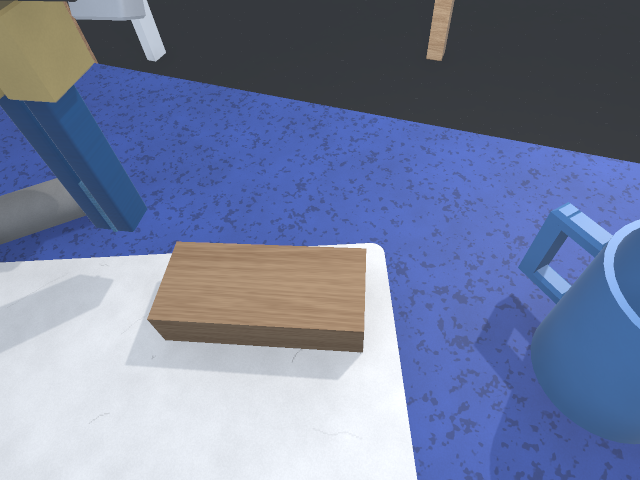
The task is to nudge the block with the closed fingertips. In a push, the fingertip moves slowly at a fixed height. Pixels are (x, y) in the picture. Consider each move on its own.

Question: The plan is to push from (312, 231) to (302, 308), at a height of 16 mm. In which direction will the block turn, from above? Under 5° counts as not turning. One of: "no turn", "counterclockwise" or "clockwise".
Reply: clockwise

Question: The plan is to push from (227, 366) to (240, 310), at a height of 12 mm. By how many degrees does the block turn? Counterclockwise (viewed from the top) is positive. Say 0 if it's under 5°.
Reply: -12

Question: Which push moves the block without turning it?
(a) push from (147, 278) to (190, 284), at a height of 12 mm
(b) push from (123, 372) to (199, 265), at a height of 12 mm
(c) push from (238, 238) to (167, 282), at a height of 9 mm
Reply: (a)

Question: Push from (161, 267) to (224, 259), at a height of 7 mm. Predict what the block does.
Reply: It slides, and turns clockwise by about 15° (seen from above).

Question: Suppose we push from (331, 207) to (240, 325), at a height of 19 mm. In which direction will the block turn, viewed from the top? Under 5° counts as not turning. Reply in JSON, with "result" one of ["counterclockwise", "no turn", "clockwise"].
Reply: {"result": "clockwise"}

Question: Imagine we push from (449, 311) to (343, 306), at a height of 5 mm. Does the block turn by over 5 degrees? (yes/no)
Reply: no

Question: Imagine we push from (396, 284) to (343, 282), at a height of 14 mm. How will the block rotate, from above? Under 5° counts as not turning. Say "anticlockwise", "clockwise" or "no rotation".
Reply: no rotation
